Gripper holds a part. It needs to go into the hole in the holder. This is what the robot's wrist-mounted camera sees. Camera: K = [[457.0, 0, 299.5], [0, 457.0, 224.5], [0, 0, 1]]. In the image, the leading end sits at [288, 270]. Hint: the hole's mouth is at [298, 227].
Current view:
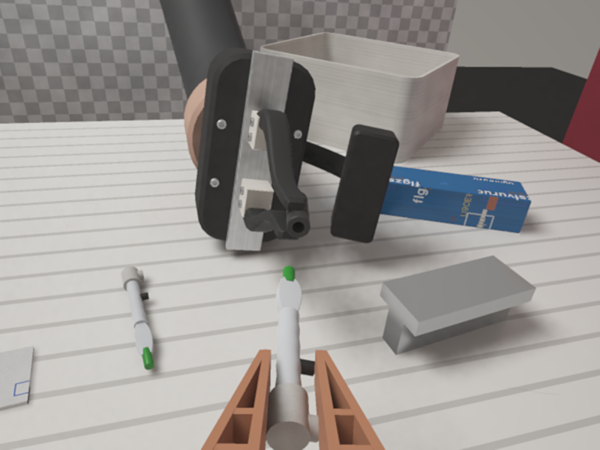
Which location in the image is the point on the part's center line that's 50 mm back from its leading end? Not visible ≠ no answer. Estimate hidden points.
[288, 368]

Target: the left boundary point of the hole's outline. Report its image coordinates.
[292, 227]

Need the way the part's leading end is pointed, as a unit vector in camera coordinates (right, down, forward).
[-0.02, -0.40, 0.91]

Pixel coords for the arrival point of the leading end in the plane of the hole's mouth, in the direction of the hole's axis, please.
[288, 237]

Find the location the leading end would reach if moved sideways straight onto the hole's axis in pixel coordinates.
[299, 259]

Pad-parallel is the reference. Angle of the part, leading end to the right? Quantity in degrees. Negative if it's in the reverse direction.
-1

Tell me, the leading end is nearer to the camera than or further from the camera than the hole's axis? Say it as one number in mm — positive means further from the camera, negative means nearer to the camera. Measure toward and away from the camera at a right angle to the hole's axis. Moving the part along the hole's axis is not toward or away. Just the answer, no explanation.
4.6

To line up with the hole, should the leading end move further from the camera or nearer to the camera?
nearer
